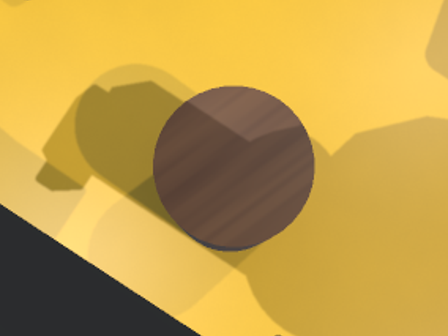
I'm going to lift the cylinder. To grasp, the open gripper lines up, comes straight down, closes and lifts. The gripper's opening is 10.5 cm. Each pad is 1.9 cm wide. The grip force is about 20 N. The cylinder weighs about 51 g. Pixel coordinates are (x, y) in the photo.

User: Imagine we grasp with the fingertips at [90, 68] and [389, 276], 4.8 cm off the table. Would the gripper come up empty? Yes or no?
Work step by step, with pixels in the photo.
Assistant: Way in: clear.
The fingers overlap it by 0.5 cm from their tips.
Width at the pads: 4.5 cm
Once gripped, the pads press on it head-on.
Weight: about 51 g
Center of mass: [231, 180], 0.1 cm horizontally from the middle of where it's gripped
The pads can hold that.
Answer: No
